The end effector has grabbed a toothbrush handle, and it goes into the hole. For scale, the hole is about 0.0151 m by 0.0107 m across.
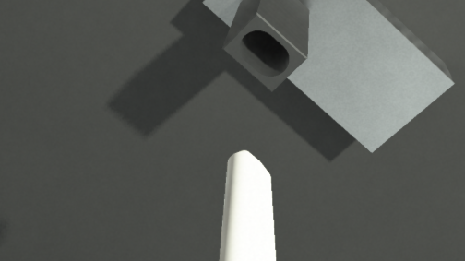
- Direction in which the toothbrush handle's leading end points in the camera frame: [0.02, -0.26, 0.97]
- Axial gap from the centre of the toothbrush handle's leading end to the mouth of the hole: 60.5 mm
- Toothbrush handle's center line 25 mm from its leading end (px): [248, 238]
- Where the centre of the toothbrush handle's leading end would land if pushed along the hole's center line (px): [271, 47]
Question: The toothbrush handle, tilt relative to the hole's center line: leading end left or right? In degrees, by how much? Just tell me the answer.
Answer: Left, 5 degrees
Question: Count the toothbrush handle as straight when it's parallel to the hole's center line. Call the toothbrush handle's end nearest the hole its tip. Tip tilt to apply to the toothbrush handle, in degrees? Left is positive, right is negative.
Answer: -5°
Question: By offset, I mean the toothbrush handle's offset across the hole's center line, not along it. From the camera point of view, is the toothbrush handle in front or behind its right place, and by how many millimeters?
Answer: In front, 2.3 mm
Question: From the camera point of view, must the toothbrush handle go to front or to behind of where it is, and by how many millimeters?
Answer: To behind, 2.3 mm
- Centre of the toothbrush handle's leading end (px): [249, 161]
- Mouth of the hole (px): [264, 53]
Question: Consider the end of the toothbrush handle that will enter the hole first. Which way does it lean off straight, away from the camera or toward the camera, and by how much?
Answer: Away from the camera, 6°
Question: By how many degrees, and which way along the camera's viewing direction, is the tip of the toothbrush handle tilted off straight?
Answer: 6° away from the camera
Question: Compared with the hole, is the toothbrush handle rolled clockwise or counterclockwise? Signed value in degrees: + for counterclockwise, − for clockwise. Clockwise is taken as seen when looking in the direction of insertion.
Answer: 0
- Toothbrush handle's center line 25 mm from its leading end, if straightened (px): [232, 250]
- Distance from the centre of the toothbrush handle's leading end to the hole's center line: 2.8 mm
